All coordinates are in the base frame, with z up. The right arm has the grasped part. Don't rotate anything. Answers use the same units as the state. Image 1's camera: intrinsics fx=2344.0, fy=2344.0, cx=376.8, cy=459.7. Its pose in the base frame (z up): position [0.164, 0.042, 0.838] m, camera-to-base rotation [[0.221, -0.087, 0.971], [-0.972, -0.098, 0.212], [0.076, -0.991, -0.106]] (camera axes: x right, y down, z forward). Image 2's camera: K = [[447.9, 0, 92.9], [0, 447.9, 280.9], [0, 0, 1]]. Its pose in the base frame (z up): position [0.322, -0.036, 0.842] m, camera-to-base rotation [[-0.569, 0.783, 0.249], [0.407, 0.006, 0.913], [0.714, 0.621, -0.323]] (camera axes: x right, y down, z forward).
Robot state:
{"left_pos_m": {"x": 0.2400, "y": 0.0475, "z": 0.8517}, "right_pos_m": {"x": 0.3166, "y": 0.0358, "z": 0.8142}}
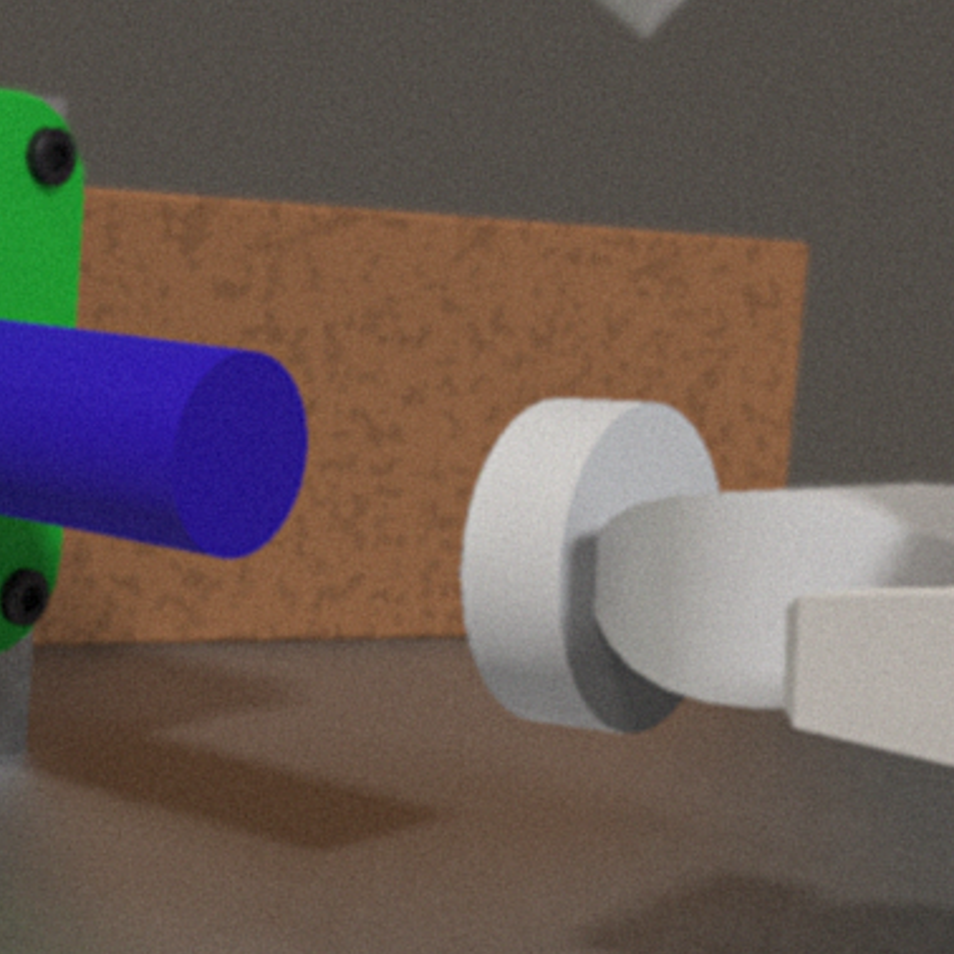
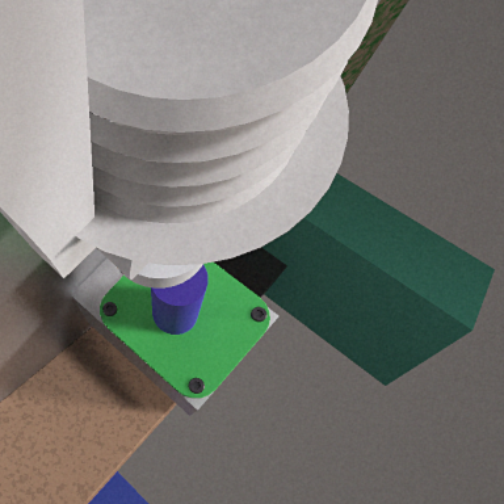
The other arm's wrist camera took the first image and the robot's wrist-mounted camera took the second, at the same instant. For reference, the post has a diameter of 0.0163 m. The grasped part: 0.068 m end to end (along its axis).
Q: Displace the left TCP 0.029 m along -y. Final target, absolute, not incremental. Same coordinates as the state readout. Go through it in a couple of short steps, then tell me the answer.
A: Now at {"x": 0.2400, "y": 0.0475, "z": 0.8517}
Move by {"x": 0.0000, "y": -0.0290, "z": 0.0000}
x: 0.2400 + 0.0000 = 0.2400
y: 0.0475 - 0.0290 = 0.0185
z: 0.8517 + 0.0000 = 0.8517
So: {"x": 0.2400, "y": 0.0185, "z": 0.8517}
